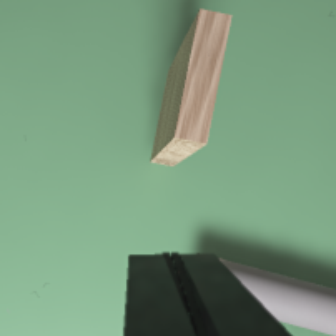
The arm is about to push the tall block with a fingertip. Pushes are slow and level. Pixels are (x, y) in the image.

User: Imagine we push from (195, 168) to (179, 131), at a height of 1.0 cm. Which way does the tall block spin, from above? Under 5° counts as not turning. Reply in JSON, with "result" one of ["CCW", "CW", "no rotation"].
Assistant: {"result": "CW"}
